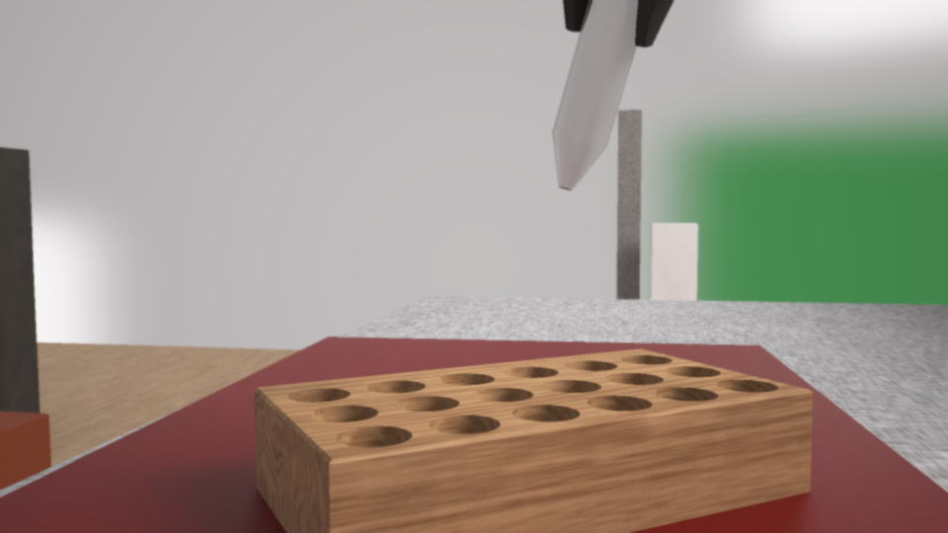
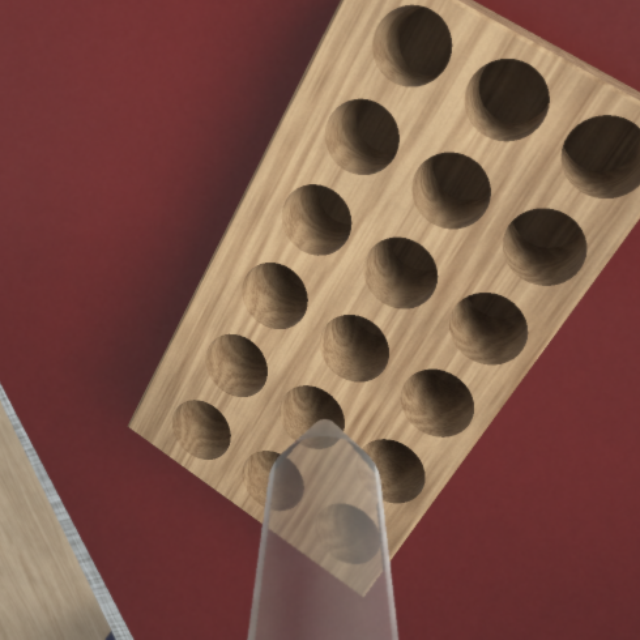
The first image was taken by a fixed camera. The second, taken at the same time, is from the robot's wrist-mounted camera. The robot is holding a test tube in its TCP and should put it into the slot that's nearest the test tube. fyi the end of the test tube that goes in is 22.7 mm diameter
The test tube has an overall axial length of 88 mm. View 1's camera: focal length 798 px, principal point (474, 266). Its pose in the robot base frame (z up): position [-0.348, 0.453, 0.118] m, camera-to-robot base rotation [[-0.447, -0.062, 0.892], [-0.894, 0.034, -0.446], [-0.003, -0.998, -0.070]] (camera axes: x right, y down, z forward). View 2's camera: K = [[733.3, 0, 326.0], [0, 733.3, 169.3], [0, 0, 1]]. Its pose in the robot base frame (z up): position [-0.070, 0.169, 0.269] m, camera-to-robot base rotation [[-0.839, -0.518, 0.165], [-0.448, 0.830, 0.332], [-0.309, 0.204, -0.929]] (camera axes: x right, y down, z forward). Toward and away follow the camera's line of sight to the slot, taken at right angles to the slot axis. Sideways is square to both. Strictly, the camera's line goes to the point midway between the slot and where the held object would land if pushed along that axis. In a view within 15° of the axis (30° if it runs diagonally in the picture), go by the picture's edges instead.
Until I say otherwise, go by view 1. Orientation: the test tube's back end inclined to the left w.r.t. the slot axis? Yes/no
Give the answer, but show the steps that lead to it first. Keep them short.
Tip at (565, 188)
50 mm back along its center line: (600, 66)
If it were straight, that would be at (565, 63)
The difference has a component of 34.6 px to the right
At about 2.54 px/mm, that's 34.6 / 2.54 = 13.6 mm
Its back end leans asin(13.6 / 50) = 16° that way, so its tip points to the left
=> No
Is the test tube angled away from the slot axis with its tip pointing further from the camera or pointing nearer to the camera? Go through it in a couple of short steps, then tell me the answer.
If it were straight, the test tube would be seen about 92° from end-on
It's seen about 83° from end-on
Its back end leans 92 - 83 = 9° nearer to the camera, so its tip points further from the camera
=> Further
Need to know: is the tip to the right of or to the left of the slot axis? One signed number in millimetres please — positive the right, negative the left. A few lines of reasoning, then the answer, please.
Tip at (565, 188), slot at (571, 386)
Gap along the axis ≈ 83.2 mm
Pushed straight in, it lands at (564, 390)
Its miss has a component of 7.3 px to the left
Scale that way ≈ 2.4 px/mm
Offset = 7.3 / 2.4 = 3.0 mm
=> -3.0
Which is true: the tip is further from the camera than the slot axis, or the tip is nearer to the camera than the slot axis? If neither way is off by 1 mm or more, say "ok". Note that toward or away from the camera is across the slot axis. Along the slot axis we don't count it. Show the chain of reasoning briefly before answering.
View 1: tip at (565, 188), slot at (571, 386)
View 2: tip at (324, 430), slot at (400, 273)
Let g be the gap along the axis, d the offset away from view 1's camera, and s the offset to the right in view 1
s ≈ -3.0 mm
In view 1 it looks 79.6 mm out along the axis: 0.98 g + 0.22 d = 79.6
In view 2 it looks 4.8 mm across the axis (right is positive): -0.85 d + 0.53 s = 4.8
Solving: g = 82.9 mm, d = -7.5 mm
=> Nearer
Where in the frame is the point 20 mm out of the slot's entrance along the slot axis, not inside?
(571, 339)
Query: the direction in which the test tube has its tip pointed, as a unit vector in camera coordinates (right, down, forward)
[-0.25, 0.94, 0.24]
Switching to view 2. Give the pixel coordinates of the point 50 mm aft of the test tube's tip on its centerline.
(323, 603)
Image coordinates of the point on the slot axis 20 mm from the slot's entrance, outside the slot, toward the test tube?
(386, 295)
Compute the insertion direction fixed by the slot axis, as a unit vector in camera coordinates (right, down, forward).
[0.31, -0.20, 0.93]
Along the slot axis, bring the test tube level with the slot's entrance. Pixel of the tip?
(402, 296)
